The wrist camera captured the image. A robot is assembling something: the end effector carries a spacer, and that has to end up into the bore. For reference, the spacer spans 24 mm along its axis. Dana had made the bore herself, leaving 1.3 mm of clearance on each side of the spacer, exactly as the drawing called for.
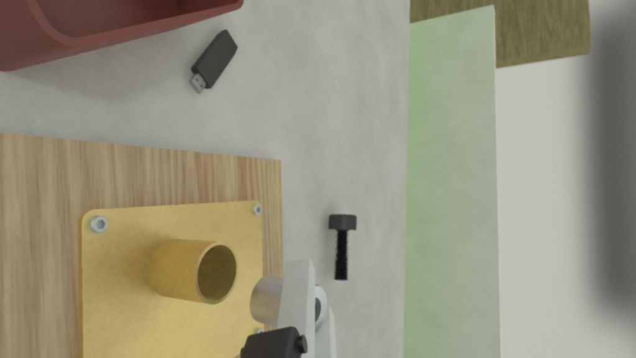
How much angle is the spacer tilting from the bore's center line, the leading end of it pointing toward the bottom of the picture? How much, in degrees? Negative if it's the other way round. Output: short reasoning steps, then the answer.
Leading end at (266, 298)
10 mm back along its center line: (284, 303)
If it were straight, that would be at (286, 301)
The difference has a component of 2.2 px toward the bottom of the picture
At about 2.6 px/mm, that's 2.2 / 2.6 = 0.8 mm
Its tail end leans asin(0.8 / 10) = 5° that way, so its leading end points toward the top of the picture
Answer: -5
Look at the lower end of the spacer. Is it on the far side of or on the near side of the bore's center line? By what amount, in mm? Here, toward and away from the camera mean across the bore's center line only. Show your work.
Leading end at (266, 298), bore at (218, 272)
Gap along the axis ≈ 14.9 mm
Pushed straight in, it lands at (239, 294)
Its miss has a component of 24.5 px to the far side
Scale that way ≈ 1.58 px/mm
Offset = 24.5 / 1.58 = 15.5 mm
Answer: 15.5 mm to the far side
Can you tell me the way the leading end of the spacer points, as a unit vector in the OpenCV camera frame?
[-0.82, -0.03, 0.57]
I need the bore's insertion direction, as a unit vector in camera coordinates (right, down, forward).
[-0.88, 0.03, 0.48]
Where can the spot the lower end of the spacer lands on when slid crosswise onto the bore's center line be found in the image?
(246, 275)
